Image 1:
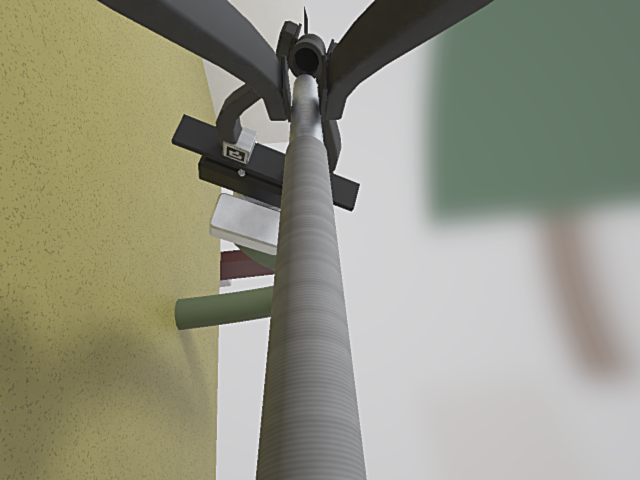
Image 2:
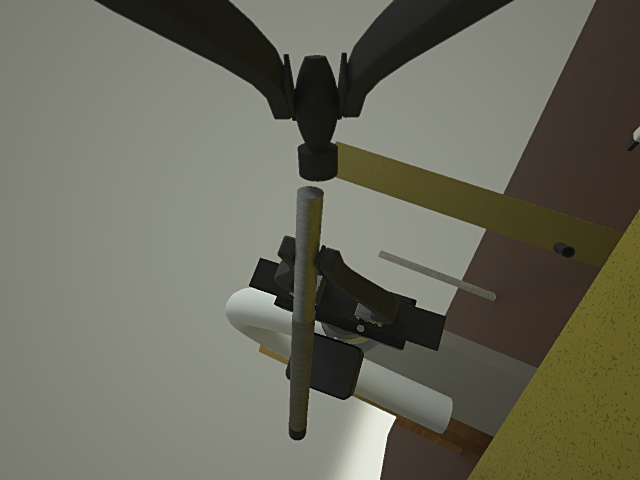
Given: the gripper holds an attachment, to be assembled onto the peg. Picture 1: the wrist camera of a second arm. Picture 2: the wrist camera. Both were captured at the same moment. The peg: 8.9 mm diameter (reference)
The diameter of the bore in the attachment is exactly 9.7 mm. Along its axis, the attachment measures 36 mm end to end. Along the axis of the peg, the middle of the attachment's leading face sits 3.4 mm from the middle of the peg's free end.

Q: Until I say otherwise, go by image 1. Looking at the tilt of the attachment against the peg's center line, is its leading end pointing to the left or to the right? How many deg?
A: Left, 5°
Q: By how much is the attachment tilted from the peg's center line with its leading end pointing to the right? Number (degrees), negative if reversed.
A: -5
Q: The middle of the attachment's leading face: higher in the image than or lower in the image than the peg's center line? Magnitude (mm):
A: Higher, 7.8 mm
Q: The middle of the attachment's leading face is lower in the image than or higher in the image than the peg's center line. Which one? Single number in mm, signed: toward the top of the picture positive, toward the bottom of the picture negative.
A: 7.8
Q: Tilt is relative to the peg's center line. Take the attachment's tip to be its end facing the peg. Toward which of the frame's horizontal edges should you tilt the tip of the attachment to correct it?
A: Toward the bottom edge
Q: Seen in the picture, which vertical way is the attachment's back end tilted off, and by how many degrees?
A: Down, 2°
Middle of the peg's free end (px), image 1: (305, 87)
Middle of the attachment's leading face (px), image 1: (305, 62)
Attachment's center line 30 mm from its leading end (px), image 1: (311, 49)
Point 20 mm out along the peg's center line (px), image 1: (305, 73)
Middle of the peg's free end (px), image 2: (310, 192)
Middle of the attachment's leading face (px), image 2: (318, 173)
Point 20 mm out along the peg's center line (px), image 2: (313, 132)
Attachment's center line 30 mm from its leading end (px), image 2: (315, 78)
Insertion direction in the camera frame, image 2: [-0.06, 0.82, 0.58]
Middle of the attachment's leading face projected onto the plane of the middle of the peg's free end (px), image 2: (317, 182)
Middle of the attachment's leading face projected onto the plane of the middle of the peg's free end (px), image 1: (305, 64)
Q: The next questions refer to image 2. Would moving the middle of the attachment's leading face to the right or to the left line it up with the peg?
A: Left
